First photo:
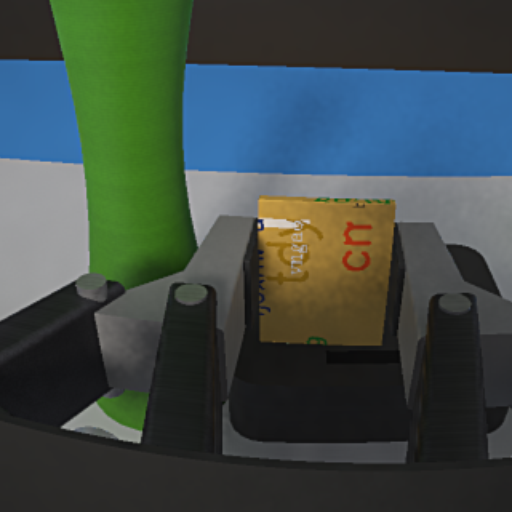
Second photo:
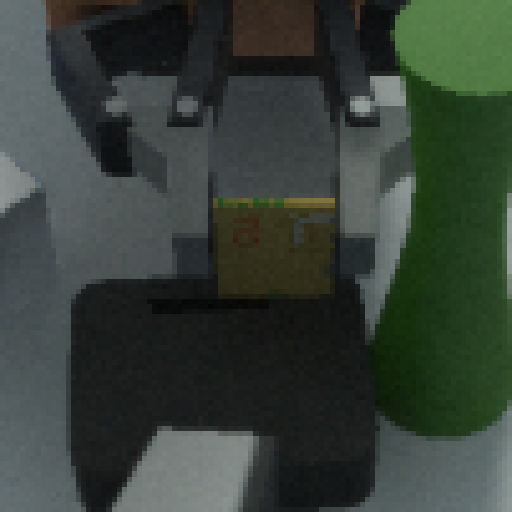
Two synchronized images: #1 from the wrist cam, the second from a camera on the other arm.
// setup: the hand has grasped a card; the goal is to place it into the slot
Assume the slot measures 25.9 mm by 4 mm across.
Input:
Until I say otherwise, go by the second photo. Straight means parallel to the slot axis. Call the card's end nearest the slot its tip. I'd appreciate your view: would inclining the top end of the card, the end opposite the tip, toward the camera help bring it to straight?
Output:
No

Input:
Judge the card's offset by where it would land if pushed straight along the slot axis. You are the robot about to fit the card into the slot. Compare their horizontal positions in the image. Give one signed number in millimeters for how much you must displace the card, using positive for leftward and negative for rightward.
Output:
+14.2 mm

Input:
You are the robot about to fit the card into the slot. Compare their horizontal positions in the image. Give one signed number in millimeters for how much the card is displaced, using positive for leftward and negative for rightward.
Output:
-14.2 mm

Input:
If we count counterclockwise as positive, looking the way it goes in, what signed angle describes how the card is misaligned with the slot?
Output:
-3°

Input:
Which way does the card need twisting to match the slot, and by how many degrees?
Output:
Counterclockwise, 3°
